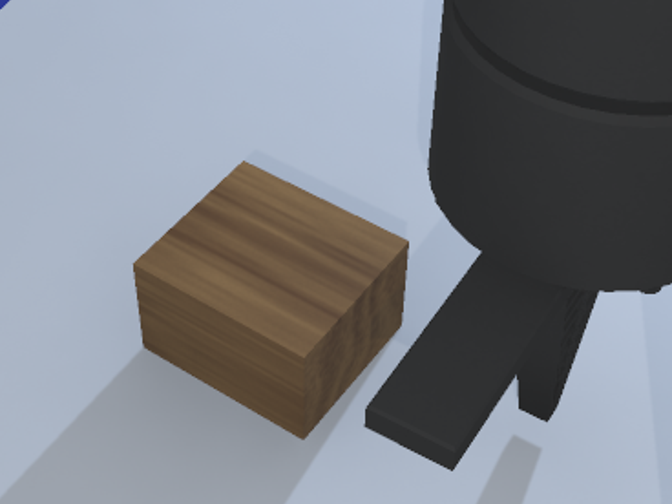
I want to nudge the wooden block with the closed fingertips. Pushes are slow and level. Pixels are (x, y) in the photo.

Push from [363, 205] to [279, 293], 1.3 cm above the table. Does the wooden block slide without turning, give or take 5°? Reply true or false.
true
